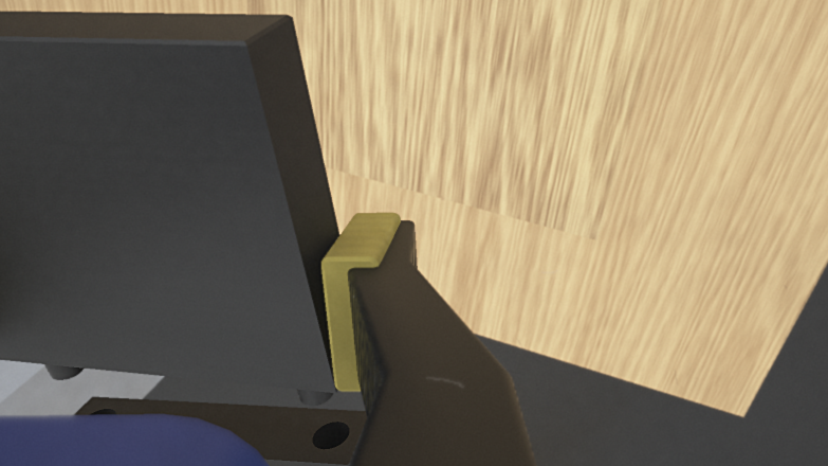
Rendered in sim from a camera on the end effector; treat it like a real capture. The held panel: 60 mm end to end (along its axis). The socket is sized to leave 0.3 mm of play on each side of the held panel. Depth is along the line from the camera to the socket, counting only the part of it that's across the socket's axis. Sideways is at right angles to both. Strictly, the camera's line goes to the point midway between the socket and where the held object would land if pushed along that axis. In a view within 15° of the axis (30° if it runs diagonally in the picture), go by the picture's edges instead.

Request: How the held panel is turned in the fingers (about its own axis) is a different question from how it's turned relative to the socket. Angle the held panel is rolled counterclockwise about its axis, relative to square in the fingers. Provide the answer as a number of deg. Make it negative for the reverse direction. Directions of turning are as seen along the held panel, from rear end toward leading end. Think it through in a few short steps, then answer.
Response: Across its leading end, its midline runs from [181, 394] to [199, 371]
Square in the fingers, that would run from [183, 394] to [196, 371]
So it's rolled about 10° clockwise
Answer: -10

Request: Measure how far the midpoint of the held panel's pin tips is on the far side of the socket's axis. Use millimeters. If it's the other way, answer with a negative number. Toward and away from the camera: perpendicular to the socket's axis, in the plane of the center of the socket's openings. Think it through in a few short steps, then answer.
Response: Leading end at [190, 382], socket at [210, 427]
Gap along the axis ≈ 10.1 mm
Pushed straight in, it lands at [209, 427]
Its miss has a component of 0.7 px away from the camera
Scale that way ≈ 3.5 px/mm
Offset = 0.7 / 3.5 = 0.2 mm
Answer: +0.2

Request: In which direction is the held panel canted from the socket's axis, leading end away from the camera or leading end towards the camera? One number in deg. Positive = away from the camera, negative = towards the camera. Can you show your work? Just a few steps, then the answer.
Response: If it were straight, the held panel would be seen about 56° from end-on
It's seen about 51° from end-on
Its rear end leans 56 - 51 = 5° towards the camera, so its leading end points away from the camera
Answer: +5

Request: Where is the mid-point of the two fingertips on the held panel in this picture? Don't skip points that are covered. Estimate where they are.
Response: [173, 273]

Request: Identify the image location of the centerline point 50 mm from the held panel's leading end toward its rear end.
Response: [74, 102]

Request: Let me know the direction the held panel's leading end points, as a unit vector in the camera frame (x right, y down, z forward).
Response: [0.03, 0.85, 0.53]

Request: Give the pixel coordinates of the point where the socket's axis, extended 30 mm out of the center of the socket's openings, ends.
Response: [150, 283]

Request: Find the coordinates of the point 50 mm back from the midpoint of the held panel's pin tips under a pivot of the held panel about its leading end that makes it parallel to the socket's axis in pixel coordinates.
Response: [69, 93]
